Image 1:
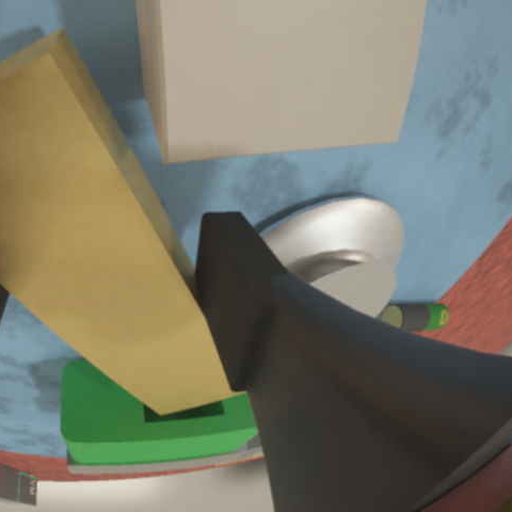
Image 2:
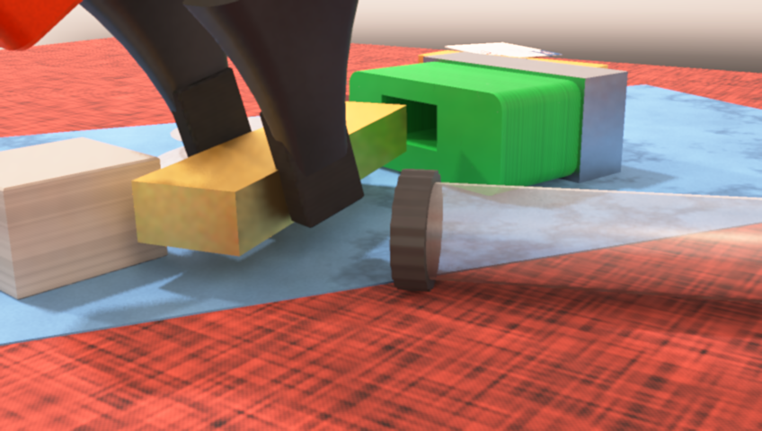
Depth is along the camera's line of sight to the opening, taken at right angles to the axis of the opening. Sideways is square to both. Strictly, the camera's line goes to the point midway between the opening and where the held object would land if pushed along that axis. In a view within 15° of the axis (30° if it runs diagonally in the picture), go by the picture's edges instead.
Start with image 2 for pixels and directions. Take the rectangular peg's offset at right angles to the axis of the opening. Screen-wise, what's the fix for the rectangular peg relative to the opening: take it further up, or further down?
Take it further down on the screen.

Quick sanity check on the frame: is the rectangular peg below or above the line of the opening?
Above

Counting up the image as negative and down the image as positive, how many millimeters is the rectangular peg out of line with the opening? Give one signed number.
-1.4 mm

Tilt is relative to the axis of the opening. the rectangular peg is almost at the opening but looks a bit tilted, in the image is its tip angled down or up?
its tip is angled up.

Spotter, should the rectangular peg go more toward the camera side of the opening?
Yes

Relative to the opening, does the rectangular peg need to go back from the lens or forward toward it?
Forward toward the lens, 2.5 mm.

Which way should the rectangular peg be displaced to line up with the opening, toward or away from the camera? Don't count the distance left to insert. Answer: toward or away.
toward

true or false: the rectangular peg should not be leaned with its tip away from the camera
true
